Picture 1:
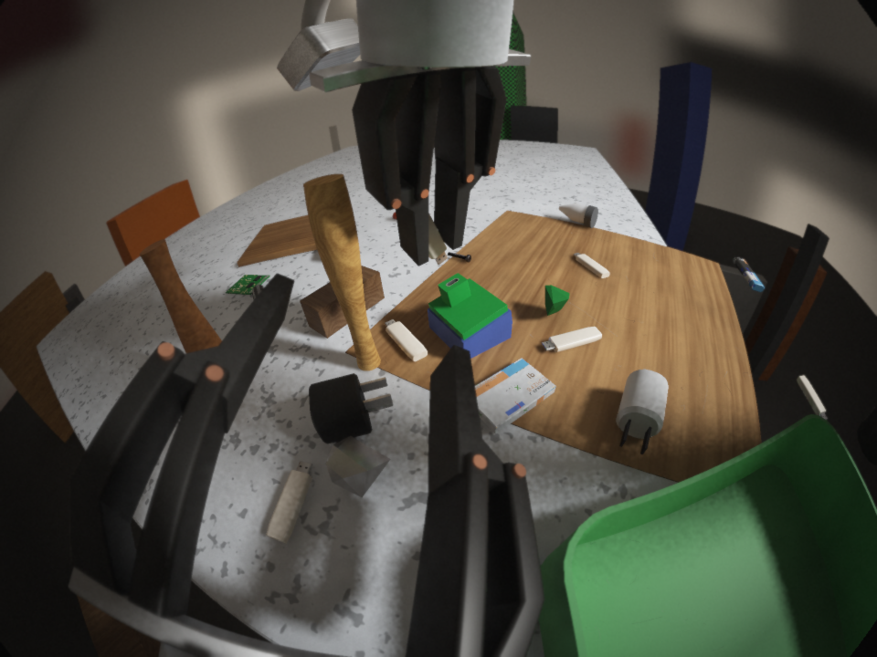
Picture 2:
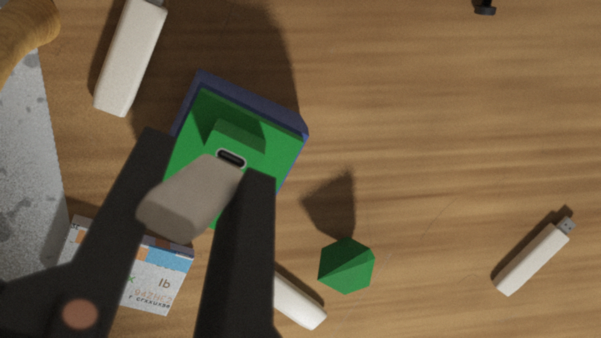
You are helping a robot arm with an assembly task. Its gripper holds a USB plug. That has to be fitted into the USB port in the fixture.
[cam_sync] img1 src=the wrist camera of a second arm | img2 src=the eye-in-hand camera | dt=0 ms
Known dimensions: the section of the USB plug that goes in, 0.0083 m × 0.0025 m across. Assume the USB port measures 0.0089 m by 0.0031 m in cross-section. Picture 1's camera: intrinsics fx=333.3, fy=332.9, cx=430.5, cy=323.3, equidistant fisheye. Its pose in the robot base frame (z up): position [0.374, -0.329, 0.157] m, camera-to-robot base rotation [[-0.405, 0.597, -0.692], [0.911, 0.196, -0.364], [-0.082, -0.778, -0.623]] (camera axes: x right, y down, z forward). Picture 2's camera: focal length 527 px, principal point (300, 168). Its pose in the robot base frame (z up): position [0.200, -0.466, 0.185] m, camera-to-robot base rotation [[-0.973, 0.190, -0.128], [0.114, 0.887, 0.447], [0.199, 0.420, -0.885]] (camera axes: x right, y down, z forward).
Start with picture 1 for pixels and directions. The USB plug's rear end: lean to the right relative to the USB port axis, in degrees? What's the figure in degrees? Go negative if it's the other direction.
-10
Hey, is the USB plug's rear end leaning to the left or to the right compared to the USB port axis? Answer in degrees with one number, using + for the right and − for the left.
-10
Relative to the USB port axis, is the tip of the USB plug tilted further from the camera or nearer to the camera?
further
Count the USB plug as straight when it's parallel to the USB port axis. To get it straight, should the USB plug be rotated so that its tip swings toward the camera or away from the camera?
Toward the camera
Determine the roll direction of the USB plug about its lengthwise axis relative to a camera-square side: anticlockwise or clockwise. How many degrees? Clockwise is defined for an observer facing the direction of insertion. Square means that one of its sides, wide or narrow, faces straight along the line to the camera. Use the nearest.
Hard to tell from this view: probably between 2 degrees clockwise and 29 degrees anticlockwise. I'd look again from closer, or from another side.
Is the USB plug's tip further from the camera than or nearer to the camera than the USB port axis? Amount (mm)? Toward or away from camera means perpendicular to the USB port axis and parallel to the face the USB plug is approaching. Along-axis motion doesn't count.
3 mm further
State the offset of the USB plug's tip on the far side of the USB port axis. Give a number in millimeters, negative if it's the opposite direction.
3
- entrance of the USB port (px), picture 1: (452, 282)
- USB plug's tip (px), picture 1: (442, 261)
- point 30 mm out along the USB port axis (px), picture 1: (442, 244)
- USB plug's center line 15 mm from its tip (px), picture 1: (433, 243)
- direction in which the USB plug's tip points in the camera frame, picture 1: [0.41, 0.61, 0.68]
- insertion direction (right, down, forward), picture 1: [0.25, 0.69, 0.68]
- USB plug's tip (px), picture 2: (227, 165)
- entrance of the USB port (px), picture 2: (231, 158)
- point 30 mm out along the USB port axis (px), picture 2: (219, 198)
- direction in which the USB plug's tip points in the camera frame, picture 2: [0.11, -0.23, 0.97]
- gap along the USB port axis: 17 mm
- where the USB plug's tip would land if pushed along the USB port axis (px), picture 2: (233, 147)
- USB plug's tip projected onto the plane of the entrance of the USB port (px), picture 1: (448, 280)
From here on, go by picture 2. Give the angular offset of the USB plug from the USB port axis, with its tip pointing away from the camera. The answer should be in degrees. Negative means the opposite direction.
4
